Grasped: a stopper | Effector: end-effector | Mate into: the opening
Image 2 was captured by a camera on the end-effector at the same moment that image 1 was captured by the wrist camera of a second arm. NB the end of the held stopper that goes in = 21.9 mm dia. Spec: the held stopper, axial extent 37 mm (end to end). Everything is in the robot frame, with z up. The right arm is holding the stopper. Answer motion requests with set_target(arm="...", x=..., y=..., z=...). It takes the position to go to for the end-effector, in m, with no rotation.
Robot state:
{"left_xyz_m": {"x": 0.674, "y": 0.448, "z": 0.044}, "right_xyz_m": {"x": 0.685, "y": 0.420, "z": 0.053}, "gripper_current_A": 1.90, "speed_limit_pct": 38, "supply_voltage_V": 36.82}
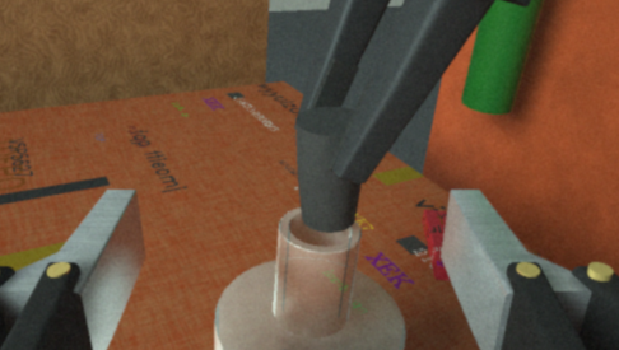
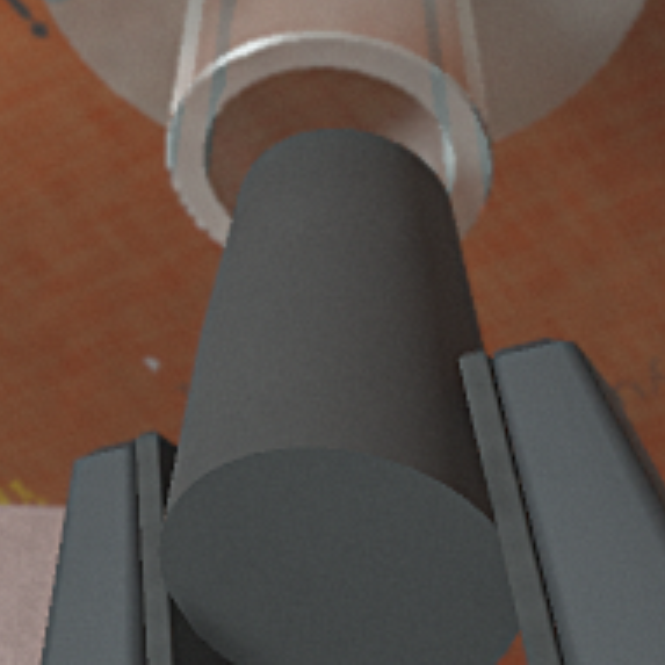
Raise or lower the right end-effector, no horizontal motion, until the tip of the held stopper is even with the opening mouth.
set_target(arm="right", x=0.685, y=0.420, z=0.049)
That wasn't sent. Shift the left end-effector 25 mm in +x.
set_target(arm="left", x=0.699, y=0.448, z=0.044)
